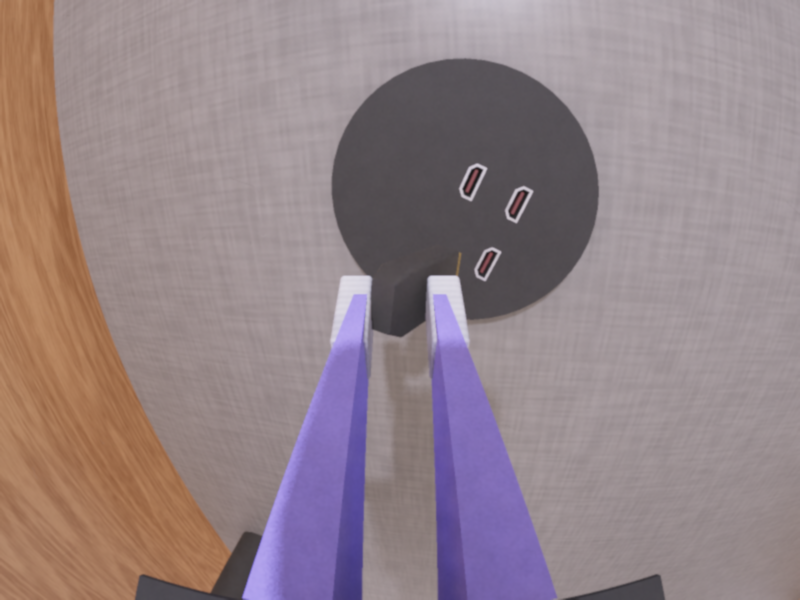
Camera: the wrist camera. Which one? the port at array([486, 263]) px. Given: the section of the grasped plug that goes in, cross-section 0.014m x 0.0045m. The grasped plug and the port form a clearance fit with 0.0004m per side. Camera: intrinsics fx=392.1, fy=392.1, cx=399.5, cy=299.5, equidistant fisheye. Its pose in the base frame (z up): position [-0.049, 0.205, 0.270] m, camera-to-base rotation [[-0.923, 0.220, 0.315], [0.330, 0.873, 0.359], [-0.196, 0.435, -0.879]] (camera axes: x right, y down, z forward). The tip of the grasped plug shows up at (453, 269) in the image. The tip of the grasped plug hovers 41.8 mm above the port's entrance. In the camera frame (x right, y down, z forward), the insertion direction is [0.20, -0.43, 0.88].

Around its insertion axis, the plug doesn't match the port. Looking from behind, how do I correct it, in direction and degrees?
Clockwise by 18°
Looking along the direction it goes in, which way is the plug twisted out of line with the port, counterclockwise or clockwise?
It's twisted 18° counterclockwise out of line.
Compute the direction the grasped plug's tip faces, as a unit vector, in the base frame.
[-0.26, 0.23, -0.94]
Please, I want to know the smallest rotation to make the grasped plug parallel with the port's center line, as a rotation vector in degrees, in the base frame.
[-13, -15, 0]
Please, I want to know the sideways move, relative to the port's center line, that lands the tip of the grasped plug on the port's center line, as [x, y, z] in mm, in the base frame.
[-8.9, 15.9, 0.0]
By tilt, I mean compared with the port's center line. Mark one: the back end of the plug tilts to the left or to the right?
left
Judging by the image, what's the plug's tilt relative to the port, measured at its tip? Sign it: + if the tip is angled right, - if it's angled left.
19°
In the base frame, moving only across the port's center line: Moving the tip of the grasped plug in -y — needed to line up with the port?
no
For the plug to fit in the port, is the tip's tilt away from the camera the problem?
Yes
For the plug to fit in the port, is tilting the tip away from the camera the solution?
No
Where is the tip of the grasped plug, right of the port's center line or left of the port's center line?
left
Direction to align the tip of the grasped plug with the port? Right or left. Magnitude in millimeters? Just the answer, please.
13.7 mm right
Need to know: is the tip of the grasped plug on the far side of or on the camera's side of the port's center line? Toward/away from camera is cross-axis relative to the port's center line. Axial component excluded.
camera's side
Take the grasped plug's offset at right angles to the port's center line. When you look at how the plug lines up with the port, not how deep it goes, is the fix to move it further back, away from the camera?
Yes
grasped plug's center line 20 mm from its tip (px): (429, 281)
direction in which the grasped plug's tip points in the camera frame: [0.50, -0.26, 0.82]
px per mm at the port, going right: 2.1
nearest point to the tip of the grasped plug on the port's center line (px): (486, 301)
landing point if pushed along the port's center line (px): (459, 237)
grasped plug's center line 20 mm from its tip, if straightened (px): (448, 292)
